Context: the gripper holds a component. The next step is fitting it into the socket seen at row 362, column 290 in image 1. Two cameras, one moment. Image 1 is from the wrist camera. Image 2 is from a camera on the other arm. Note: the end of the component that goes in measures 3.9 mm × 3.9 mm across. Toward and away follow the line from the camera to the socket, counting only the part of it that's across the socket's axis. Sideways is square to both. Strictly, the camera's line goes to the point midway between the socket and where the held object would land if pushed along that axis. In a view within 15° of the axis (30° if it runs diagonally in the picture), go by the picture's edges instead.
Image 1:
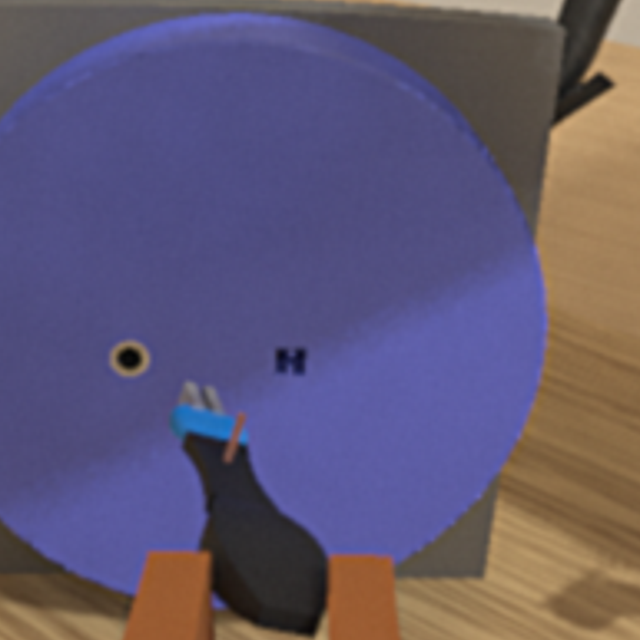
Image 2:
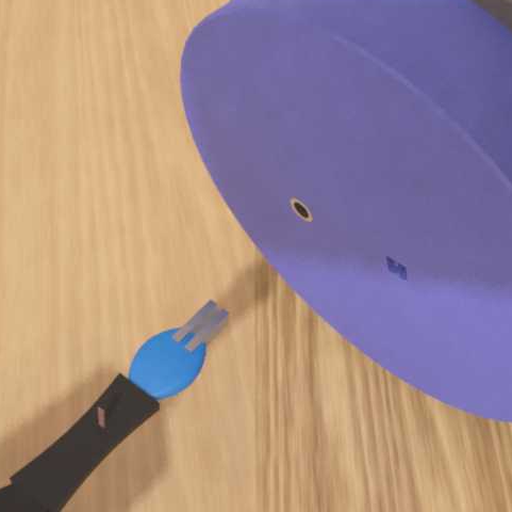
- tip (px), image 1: [194, 398]
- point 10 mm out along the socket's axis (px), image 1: [294, 391]
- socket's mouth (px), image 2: [396, 269]
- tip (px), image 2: [219, 311]
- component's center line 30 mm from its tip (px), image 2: [70, 460]
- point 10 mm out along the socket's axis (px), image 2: [360, 307]
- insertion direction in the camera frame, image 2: [0.61, -0.61, 0.51]
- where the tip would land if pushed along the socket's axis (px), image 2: [333, 207]
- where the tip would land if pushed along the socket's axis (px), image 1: [196, 314]
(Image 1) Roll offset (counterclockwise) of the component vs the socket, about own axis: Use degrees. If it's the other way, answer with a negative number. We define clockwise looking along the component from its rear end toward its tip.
-17
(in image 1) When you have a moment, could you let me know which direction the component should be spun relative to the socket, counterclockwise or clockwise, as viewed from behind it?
Counterclockwise
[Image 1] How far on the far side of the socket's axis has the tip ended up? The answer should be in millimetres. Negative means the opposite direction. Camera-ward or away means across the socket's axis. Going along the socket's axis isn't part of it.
-8.6
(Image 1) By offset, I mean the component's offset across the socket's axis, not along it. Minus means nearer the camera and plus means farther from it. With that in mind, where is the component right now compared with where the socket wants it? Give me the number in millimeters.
-8.6 mm
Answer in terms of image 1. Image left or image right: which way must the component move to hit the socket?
Image right
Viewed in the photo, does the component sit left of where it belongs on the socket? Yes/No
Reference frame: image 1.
Yes
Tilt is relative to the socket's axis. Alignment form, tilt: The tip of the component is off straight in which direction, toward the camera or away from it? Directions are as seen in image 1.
The tip is off straight by 7° away from the camera.
